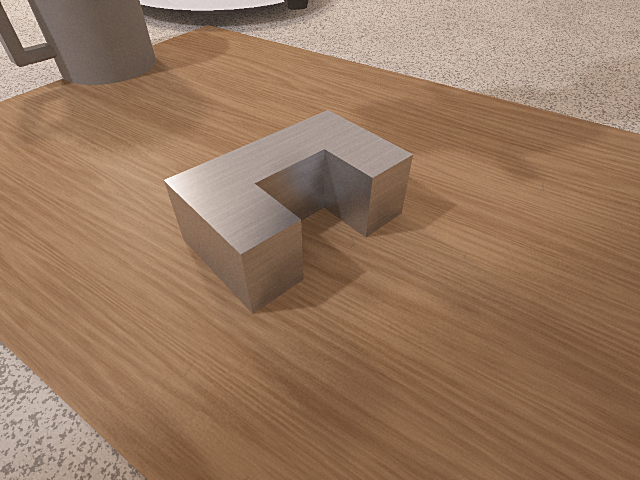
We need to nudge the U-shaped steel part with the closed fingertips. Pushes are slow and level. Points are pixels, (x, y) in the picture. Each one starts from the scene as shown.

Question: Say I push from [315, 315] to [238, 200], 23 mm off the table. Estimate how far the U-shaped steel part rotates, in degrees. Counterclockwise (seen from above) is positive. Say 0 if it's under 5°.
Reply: -38

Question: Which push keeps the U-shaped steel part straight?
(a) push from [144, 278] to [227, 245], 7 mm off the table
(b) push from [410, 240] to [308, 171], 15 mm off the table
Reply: (a)

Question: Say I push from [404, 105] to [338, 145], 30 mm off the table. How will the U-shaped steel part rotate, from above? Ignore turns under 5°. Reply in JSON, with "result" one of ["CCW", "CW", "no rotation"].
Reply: {"result": "no rotation"}

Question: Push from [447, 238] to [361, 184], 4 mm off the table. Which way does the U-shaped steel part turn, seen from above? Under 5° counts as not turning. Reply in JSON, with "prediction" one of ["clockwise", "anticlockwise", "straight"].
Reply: {"prediction": "anticlockwise"}

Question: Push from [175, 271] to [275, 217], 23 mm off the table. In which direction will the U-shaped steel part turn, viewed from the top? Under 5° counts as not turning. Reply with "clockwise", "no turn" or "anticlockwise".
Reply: anticlockwise

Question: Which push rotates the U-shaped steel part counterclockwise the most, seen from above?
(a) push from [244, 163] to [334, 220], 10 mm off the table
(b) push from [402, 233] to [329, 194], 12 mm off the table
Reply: (b)
